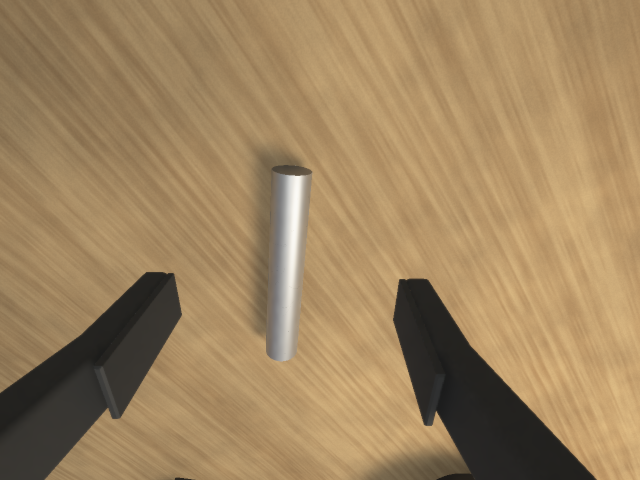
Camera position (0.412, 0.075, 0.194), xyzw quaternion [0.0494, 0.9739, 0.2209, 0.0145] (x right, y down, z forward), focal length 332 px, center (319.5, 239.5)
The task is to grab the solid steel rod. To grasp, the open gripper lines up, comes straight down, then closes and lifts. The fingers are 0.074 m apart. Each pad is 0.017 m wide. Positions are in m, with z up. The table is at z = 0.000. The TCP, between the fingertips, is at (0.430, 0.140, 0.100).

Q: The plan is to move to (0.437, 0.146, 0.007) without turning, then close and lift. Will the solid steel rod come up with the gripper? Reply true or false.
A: true

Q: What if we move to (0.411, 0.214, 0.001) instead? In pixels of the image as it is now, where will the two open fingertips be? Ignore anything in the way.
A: (290, 297) and (395, 300)

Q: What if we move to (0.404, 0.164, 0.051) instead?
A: (280, 273) and (427, 276)

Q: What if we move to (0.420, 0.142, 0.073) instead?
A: (230, 258) and (407, 262)

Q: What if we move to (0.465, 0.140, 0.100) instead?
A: (79, 302) and (293, 307)

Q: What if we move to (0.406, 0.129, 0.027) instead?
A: (272, 193) and (414, 196)

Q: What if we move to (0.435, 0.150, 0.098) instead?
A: (175, 314) and (379, 319)

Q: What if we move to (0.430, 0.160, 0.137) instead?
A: (146, 436) and (423, 442)

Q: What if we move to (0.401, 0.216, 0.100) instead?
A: (293, 433) and (463, 437)
